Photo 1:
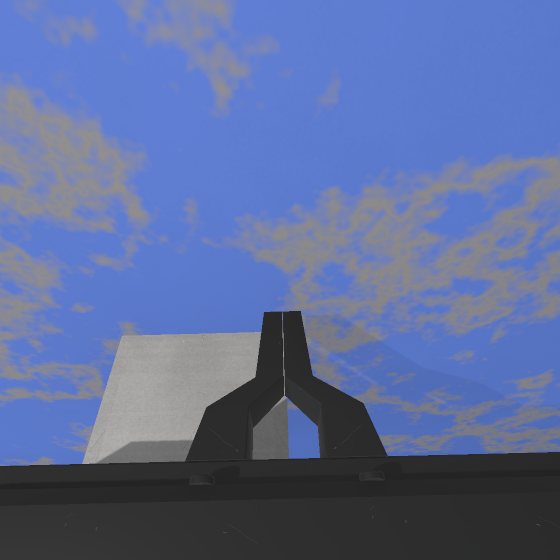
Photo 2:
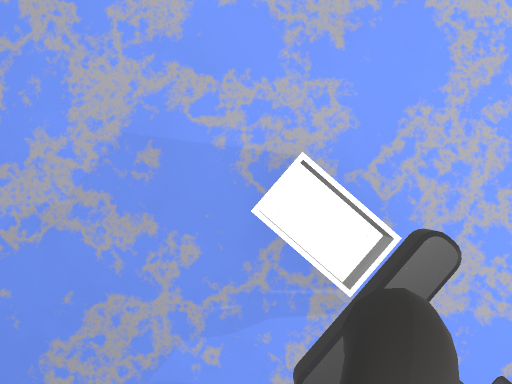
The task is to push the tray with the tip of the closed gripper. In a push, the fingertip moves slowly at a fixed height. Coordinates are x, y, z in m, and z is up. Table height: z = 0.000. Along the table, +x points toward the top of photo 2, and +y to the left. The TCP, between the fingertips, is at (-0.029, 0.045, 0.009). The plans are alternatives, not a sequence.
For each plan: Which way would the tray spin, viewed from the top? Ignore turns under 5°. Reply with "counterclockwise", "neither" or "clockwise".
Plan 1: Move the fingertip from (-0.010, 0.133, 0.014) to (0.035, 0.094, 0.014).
clockwise
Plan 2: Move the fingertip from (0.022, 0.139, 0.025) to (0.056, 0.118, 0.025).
clockwise
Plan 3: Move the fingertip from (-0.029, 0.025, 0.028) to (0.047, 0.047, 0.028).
counterclockwise
